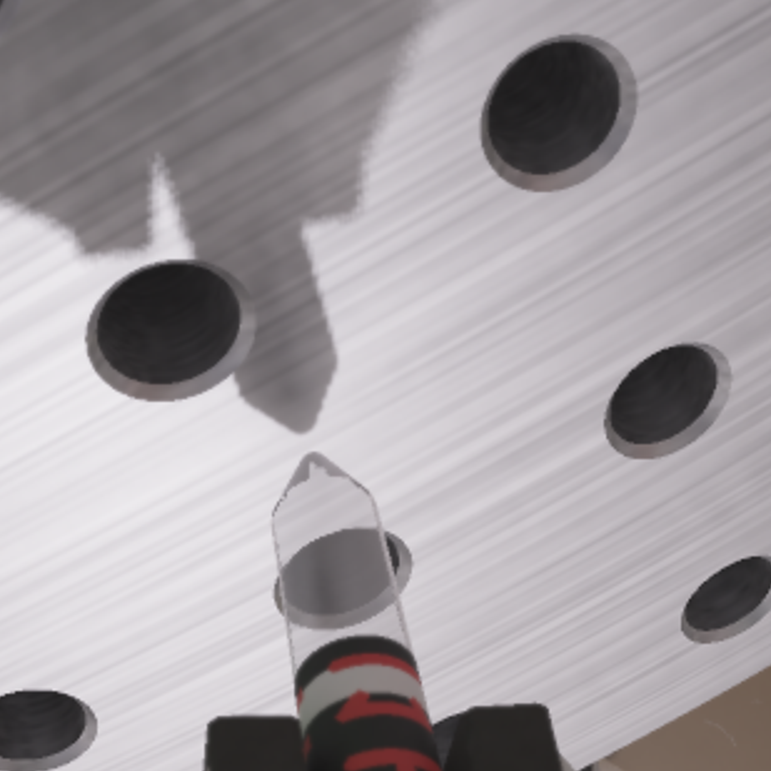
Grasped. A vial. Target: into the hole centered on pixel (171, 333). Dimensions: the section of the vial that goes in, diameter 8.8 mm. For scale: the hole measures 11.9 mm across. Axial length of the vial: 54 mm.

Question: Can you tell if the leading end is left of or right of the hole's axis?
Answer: right
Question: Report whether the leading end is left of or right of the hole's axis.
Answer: right
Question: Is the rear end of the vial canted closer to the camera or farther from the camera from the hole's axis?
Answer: closer
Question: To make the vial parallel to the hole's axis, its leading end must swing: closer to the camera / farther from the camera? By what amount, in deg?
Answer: closer, 6.6°
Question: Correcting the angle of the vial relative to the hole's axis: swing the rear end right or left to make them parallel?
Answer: right
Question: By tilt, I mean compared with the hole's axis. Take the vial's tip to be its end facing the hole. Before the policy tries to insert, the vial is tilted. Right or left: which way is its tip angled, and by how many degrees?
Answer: Right, 6.4 degrees
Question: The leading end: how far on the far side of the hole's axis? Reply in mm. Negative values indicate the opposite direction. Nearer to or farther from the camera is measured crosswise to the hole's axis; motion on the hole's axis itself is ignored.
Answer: 16.2
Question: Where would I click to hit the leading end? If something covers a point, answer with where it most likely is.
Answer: (313, 462)
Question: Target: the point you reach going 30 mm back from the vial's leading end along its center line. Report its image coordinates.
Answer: (362, 715)
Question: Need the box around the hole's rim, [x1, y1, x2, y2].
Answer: [99, 270, 243, 392]
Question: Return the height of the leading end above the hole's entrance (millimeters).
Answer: 2.8 mm
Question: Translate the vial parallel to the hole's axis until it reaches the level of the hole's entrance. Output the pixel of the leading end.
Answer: (305, 441)
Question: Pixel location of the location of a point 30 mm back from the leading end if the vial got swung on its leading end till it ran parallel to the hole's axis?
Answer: (417, 729)
